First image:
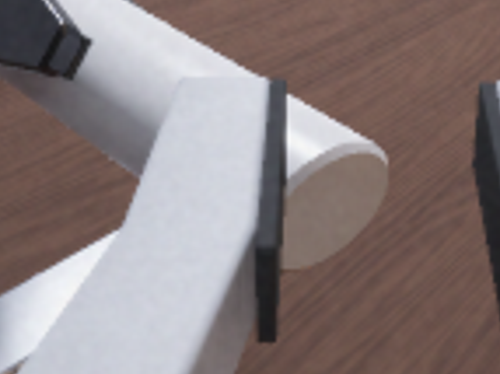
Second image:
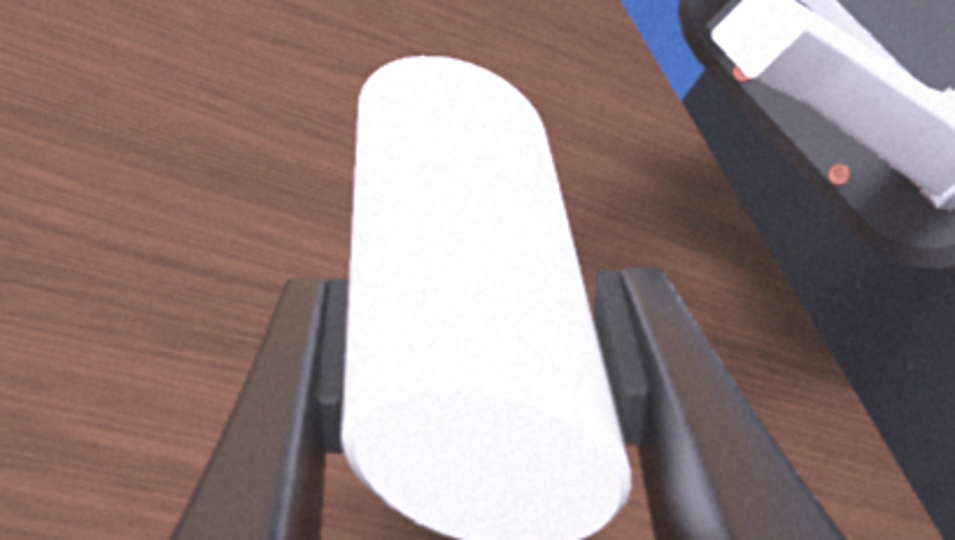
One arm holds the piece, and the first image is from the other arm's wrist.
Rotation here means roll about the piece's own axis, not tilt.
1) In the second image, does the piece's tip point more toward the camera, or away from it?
away
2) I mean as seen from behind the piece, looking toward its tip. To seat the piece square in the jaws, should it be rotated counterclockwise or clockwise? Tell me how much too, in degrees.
30° counterclockwise
